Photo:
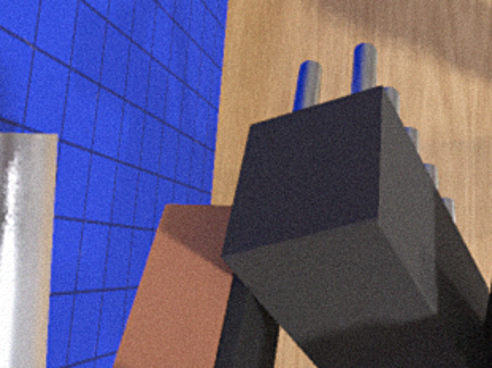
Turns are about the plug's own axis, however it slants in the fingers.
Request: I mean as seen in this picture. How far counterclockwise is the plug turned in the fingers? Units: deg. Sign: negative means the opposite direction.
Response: 23
